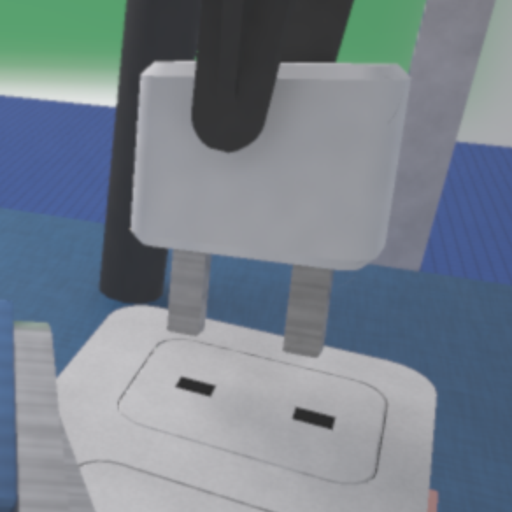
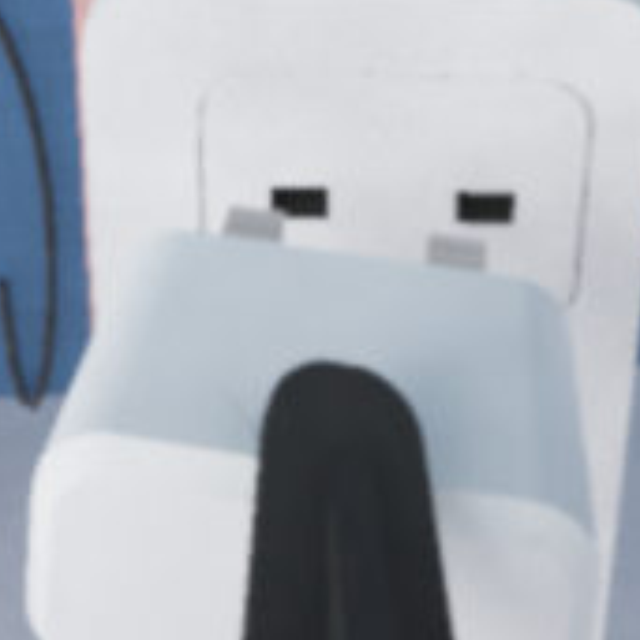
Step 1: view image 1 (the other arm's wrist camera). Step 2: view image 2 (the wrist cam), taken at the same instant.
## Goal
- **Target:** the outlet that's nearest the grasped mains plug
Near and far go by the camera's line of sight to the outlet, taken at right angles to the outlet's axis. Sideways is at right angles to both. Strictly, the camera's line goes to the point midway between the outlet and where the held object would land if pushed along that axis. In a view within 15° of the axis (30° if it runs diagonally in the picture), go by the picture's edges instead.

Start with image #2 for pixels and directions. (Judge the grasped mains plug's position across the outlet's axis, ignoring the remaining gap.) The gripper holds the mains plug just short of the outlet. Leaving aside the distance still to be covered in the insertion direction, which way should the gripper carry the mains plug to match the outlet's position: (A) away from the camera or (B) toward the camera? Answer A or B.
A

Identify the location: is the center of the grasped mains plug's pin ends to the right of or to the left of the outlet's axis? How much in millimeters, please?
4.3 mm left

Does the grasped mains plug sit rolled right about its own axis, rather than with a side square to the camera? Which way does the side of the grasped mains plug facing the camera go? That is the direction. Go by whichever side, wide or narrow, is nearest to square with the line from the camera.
No

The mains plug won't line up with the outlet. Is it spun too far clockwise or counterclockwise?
It's spun 4° too far clockwise.

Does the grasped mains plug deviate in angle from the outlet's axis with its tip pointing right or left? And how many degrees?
5 deg right

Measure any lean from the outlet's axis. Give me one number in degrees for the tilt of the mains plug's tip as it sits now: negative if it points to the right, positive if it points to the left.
-5°

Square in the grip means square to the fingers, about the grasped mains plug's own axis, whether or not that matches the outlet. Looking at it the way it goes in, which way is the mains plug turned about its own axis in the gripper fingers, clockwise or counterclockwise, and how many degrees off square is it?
10° counterclockwise

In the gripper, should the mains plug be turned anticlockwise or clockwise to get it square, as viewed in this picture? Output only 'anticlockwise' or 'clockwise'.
clockwise

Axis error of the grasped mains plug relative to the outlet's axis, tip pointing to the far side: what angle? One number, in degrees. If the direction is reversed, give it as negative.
9

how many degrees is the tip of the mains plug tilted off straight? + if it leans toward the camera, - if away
-9°
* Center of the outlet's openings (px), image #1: [252, 401]
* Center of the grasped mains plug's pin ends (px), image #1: [241, 342]
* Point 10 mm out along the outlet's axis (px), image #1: [261, 356]
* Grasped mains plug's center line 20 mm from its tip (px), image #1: [252, 240]
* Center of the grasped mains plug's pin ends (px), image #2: [355, 236]
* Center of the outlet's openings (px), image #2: [391, 205]
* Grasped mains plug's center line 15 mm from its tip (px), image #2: [343, 317]
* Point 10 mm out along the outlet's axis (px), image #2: [394, 265]
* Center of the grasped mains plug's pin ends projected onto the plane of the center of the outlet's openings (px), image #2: [354, 178]
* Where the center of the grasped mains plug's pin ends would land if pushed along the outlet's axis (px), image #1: [233, 386]

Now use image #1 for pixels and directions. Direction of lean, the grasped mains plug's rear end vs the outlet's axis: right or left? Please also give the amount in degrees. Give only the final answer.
4 deg left

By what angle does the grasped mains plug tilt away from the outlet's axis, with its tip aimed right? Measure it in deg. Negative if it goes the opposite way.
4
